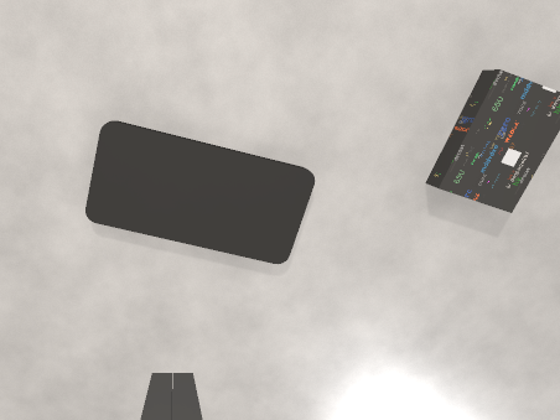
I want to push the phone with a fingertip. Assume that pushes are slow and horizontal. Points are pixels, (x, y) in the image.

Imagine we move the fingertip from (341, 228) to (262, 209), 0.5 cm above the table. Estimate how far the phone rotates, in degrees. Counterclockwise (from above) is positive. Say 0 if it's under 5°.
0
